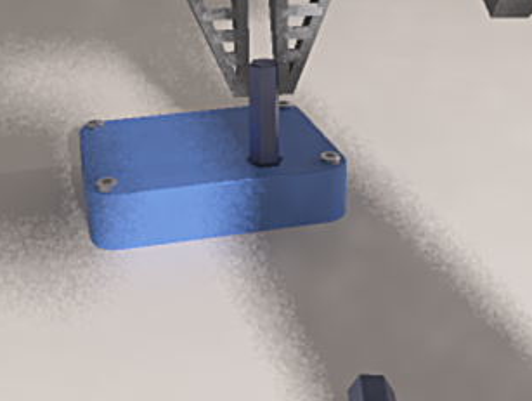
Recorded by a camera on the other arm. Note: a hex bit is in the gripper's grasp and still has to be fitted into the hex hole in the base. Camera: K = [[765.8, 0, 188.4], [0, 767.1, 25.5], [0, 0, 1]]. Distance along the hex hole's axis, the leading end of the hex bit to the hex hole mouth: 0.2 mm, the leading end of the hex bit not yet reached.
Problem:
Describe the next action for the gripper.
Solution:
It's lined up and straight, so push it straight in.

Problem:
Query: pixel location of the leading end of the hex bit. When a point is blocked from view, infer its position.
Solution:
(264, 159)

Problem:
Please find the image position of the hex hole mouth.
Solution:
(264, 159)

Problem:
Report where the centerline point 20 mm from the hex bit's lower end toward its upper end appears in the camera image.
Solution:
(263, 95)

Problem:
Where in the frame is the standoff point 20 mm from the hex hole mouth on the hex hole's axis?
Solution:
(264, 96)

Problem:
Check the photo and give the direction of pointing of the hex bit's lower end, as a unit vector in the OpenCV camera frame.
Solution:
[0.03, 0.97, 0.26]

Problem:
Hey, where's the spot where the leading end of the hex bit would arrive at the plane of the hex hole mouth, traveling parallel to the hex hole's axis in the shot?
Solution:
(264, 159)

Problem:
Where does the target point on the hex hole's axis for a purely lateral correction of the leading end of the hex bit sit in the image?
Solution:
(264, 159)

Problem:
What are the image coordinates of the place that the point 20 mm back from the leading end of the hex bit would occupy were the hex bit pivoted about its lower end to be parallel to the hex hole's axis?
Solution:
(263, 95)
